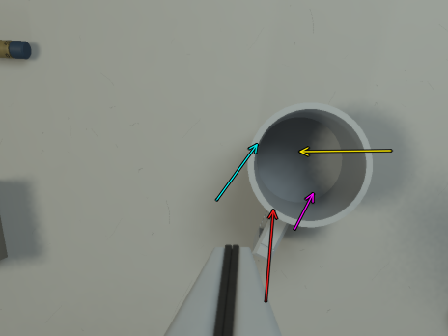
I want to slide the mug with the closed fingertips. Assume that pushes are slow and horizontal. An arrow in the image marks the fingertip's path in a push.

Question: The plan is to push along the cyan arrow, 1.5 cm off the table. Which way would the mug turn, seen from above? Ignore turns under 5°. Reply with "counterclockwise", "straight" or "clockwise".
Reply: clockwise

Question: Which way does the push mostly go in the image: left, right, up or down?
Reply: up
